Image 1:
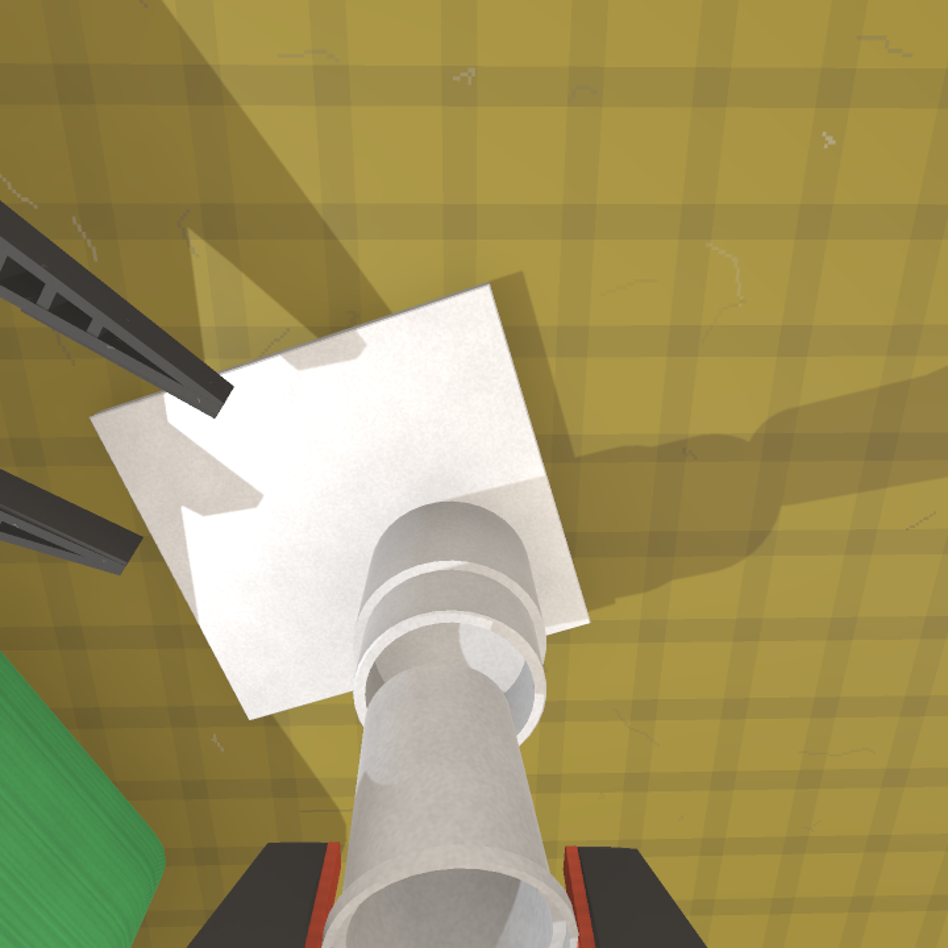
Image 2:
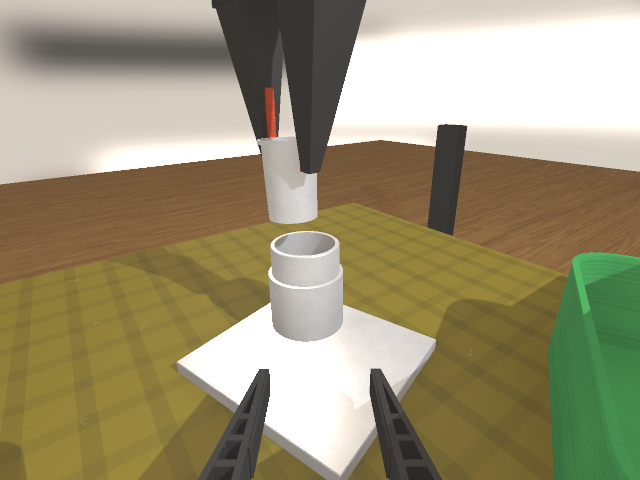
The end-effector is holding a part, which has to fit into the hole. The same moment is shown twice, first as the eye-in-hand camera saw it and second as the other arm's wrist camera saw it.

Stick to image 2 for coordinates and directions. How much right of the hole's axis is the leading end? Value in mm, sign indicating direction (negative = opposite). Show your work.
Leading end at (293, 216), hole at (304, 243)
Gap along the axis ≈ 16.1 mm
Pushed straight in, it lands at (294, 247)
Its miss has a component of 10.1 px left
Scale that way ≈ 1.97 px/mm
Offset = 10.1 / 1.97 = 5.1 mm
Final answer: -5.1
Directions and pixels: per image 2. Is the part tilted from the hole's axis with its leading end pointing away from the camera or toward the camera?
Toward
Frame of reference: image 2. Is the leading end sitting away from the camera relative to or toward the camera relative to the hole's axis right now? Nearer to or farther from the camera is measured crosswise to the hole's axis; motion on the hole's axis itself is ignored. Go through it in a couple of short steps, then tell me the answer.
Image 2: leading end at (293, 216), hole at (304, 243)
Image 1: leading end at (438, 724), hole at (450, 696)
Let g be the gap along the axis, d the offset away from image 2's camera, and s the offset to the right in image 2
s ≈ -5.1 mm
In image 2 it looks 12.8 mm out along the axis: 0.92 g + 0.39 d + 0.01 s = 12.8
In image 1 it looks -1.9 mm across the axis (right is positive): 0.86 d - 0.52 s = -1.9
Solving: g = 16.2 mm, d = -5.3 mm
Final answer: Toward
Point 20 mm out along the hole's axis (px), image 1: (450, 777)
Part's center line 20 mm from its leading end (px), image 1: (444, 829)
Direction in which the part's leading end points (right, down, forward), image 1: [-0.08, -0.35, 0.93]
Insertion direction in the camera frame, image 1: [-0.02, -0.34, 0.94]
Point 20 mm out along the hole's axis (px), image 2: (303, 205)
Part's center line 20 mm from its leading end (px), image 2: (290, 175)
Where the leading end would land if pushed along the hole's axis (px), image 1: (439, 663)
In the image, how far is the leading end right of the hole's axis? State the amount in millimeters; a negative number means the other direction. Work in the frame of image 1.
-1.9
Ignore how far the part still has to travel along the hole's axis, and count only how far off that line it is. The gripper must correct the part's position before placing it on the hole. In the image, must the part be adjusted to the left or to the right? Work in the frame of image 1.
To the right
